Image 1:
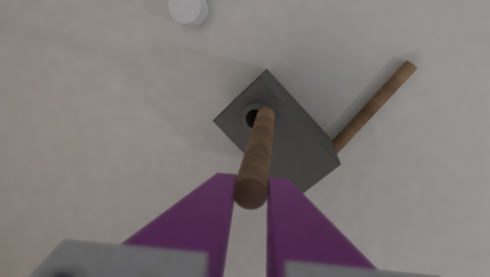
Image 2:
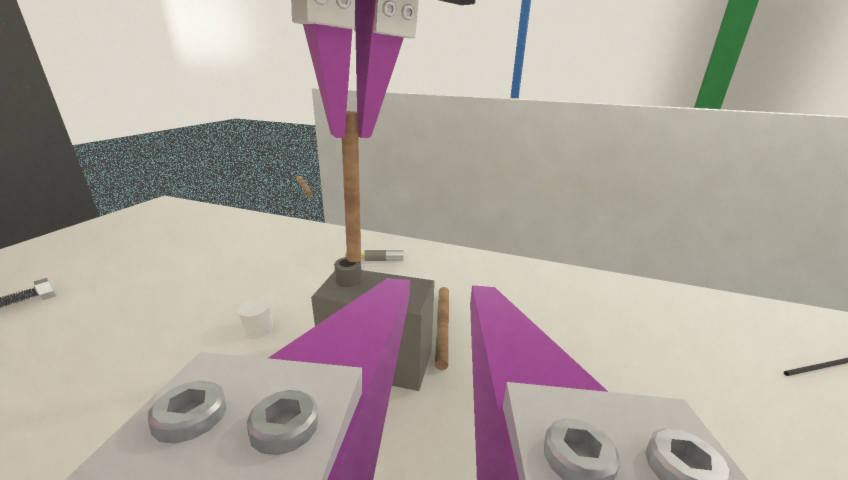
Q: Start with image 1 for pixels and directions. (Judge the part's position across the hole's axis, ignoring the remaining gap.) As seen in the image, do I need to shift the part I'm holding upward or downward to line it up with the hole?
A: downward

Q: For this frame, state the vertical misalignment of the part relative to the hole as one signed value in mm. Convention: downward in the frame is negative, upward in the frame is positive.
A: +2 mm

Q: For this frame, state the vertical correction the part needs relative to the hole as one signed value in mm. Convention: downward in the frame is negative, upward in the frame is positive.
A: -2 mm

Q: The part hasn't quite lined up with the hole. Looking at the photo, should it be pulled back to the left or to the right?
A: It should be pulled back to the left.
